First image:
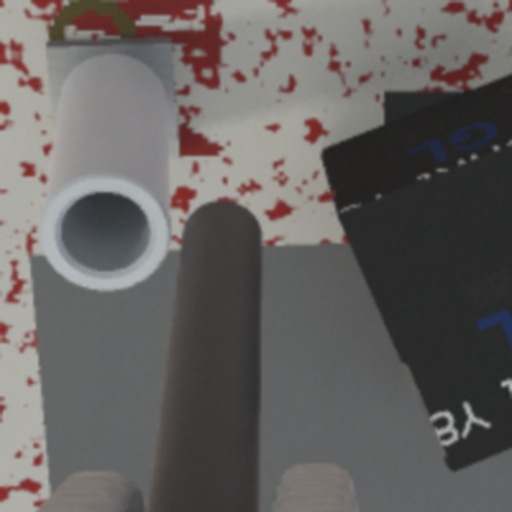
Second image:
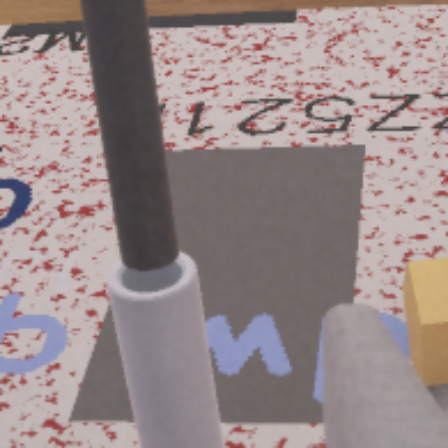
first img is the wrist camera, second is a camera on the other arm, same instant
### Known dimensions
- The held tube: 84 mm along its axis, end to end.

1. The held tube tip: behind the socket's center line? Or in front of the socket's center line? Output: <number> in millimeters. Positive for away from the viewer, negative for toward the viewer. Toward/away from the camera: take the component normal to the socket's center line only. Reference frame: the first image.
-4.3
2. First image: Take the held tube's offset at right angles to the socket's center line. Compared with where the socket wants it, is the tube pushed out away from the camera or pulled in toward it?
Pulled in
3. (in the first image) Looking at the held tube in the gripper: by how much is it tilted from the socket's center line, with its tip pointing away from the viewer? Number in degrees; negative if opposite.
0
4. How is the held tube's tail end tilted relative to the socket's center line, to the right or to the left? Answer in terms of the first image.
Left
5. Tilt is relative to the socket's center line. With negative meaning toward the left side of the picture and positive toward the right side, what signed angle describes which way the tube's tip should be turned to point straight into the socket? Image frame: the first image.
-4°
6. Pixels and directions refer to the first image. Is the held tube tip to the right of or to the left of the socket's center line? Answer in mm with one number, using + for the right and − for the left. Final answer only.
12.4
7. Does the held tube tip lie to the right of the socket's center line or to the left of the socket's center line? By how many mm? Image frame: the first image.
12.4 mm right
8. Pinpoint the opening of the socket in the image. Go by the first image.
(105, 234)
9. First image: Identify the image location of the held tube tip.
(222, 236)
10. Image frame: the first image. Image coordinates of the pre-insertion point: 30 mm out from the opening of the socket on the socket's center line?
(98, 352)
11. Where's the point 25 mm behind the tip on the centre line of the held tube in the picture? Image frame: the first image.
(215, 340)
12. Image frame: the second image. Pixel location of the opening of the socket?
(151, 272)
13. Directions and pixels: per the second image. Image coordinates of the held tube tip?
(150, 255)
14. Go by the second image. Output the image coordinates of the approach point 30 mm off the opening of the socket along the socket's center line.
(122, 100)
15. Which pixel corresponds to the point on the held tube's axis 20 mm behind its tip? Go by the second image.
(130, 127)
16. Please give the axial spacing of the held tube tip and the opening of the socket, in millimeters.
11.6
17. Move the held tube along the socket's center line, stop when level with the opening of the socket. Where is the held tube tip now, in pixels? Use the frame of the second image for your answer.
(161, 320)
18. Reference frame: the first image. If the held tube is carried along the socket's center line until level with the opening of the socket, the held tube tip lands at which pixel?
(218, 198)
